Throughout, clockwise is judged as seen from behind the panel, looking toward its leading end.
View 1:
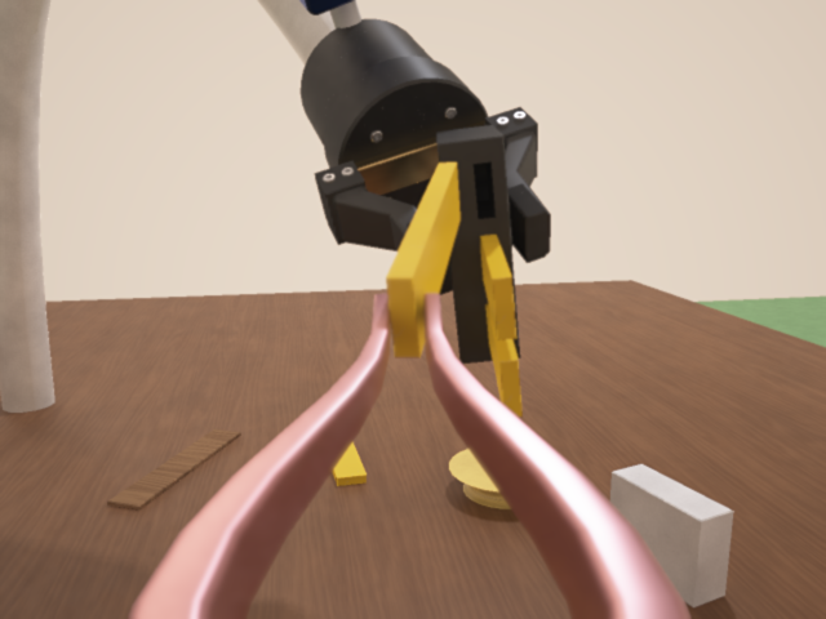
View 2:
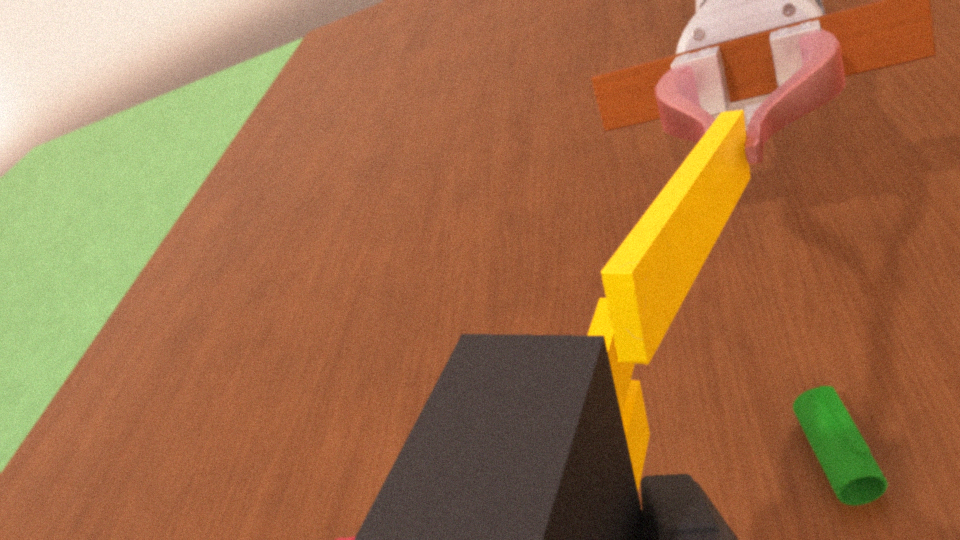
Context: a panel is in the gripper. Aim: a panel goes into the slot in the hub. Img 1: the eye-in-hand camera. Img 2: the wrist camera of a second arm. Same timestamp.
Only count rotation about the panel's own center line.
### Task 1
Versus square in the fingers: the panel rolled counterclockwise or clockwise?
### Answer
counterclockwise

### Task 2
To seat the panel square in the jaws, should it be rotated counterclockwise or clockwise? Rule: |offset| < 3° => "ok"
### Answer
clockwise

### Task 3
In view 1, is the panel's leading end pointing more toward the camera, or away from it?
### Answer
away

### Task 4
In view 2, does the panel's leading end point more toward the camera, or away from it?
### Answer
toward
